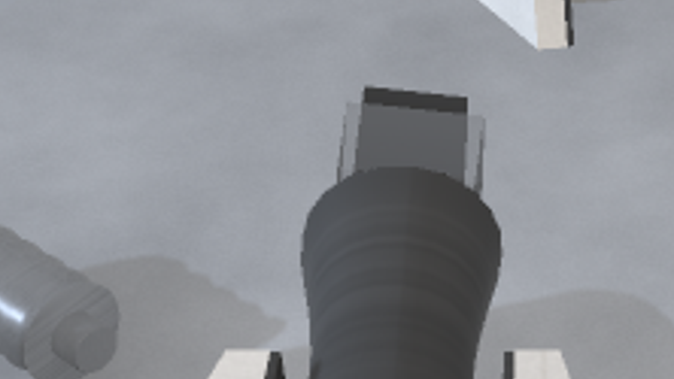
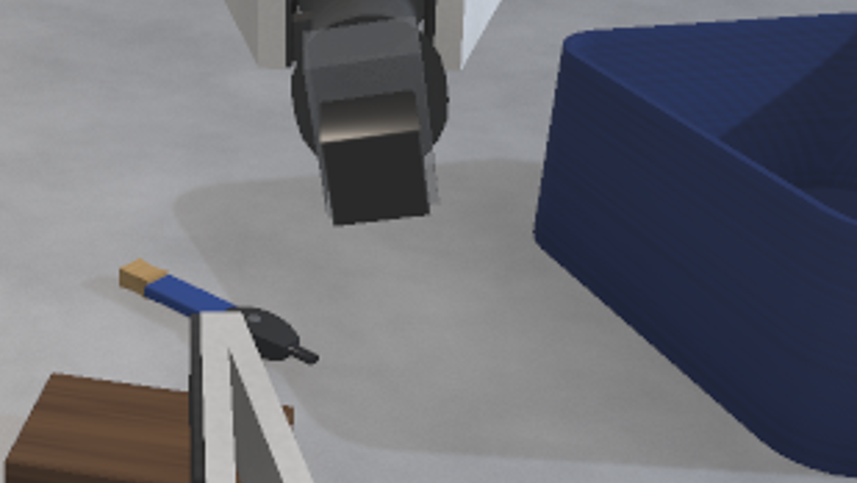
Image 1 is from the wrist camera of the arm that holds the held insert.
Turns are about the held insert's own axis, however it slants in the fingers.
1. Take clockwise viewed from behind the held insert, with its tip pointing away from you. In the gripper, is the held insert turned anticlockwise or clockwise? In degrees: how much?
9° clockwise

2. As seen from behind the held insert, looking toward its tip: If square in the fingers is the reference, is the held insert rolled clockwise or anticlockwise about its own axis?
Clockwise

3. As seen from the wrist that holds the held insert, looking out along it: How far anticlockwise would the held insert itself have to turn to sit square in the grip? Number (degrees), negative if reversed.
9
